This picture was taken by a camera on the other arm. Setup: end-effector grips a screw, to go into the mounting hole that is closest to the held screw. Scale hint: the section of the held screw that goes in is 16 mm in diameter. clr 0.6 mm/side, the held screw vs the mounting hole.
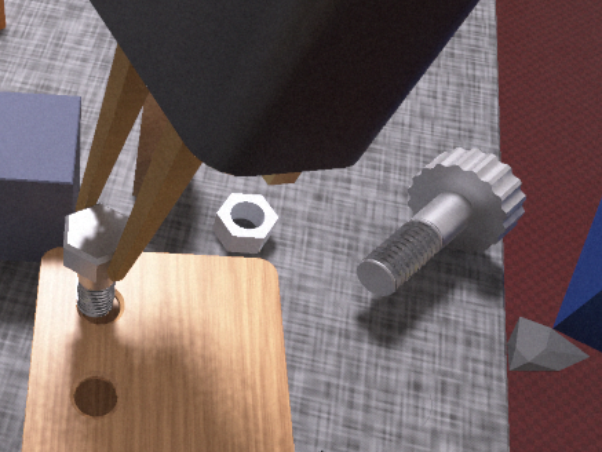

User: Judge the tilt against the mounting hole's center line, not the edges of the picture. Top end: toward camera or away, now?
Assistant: away
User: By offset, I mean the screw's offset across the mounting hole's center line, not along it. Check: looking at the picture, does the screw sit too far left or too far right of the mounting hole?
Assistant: Too far left
